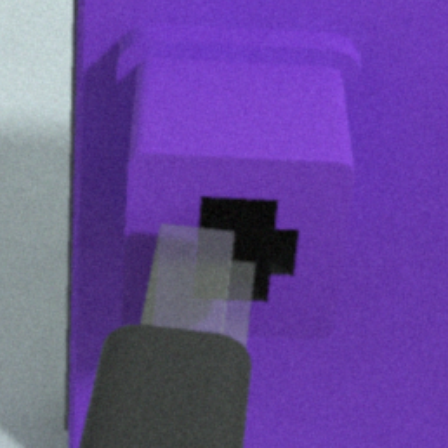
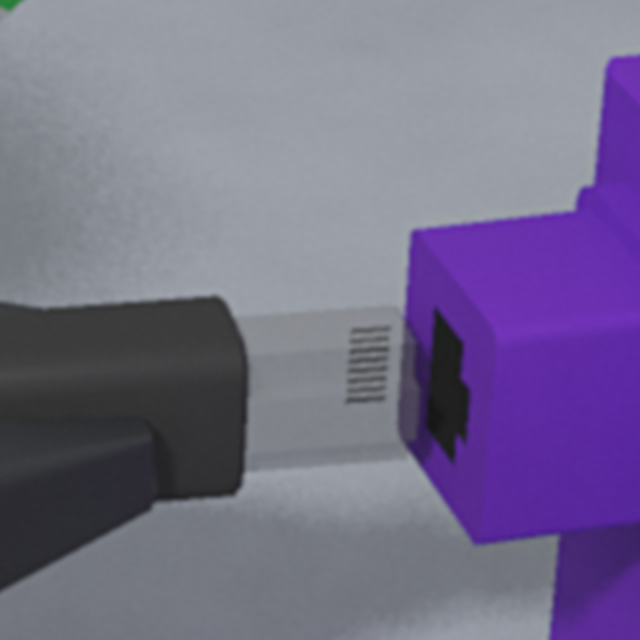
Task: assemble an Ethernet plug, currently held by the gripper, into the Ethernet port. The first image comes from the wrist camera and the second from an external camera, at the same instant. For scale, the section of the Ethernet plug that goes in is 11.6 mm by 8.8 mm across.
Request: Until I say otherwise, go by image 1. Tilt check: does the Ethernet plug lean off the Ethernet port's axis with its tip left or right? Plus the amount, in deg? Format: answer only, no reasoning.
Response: 5 degrees right

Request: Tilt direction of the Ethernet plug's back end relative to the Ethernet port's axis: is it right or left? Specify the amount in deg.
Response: 5 degrees left

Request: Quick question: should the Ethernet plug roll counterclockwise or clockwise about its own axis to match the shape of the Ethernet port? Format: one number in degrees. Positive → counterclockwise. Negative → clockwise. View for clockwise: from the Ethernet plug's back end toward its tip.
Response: +1

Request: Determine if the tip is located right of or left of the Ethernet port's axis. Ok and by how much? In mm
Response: 3.8 mm left

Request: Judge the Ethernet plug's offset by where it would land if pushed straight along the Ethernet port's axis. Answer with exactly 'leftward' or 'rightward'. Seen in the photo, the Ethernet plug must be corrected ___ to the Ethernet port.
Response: rightward

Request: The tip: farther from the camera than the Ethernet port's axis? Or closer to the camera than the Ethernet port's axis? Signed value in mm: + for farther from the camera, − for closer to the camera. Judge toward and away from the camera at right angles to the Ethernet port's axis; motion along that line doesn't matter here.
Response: +1.2

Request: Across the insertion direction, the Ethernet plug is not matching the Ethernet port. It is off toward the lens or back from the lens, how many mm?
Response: Back from the lens, 1.2 mm.
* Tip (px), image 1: (193, 276)
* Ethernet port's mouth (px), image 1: (235, 250)
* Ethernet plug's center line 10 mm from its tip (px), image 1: (180, 352)
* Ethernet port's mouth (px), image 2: (444, 385)
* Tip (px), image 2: (403, 382)
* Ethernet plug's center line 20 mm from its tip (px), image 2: (174, 399)
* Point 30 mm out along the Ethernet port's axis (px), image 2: (104, 428)
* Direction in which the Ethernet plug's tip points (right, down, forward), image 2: [0.99, -0.07, 0.11]
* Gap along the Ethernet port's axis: 2.2 mm
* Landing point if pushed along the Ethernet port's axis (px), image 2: (427, 378)
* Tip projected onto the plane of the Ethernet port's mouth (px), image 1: (193, 260)

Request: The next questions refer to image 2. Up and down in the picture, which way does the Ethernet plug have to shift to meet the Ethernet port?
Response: Down

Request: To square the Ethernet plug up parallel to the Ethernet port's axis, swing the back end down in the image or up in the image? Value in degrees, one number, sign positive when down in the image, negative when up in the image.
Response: +3

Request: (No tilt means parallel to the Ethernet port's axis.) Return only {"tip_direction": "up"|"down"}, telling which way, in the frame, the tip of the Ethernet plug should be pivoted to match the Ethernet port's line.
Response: {"tip_direction": "up"}
